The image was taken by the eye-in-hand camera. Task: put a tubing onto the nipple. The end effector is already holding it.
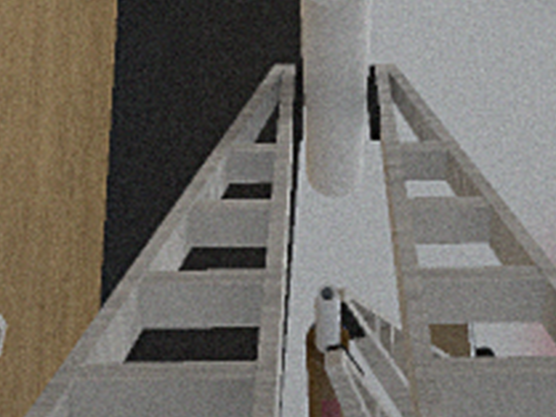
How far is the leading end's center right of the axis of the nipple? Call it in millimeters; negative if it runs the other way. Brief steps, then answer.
Leading end at (334, 172), nipple at (327, 293)
Gap along the axis ≈ 49.7 mm
Pushed straight on, it lands at (333, 284)
Its miss has a component of 5.5 px right
Scale that way ≈ 4.37 px/mm
Offset = 5.5 / 4.37 = 1.3 mm
Answer: 1.3
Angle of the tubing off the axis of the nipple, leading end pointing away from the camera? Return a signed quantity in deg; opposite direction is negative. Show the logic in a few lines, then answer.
If it were straight, the tubing would be seen about 30° from end-on
It's seen about 30° from end-on
Its rear end leans 30 - 30 = 0°
Answer: 0
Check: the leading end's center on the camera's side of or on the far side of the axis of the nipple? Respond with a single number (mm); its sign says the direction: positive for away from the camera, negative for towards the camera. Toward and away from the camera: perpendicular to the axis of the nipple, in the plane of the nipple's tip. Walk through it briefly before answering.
Leading end at (334, 172), nipple at (327, 293)
Gap along the axis ≈ 49.7 mm
Pushed straight on, it lands at (333, 284)
Its miss has a component of 9.2 px away from the camera
Scale that way ≈ 4.49 px/mm
Offset = 9.2 / 4.49 = 2.0 mm
Answer: 2.0
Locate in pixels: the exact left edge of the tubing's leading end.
(306, 171)
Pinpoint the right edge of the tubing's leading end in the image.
(362, 172)
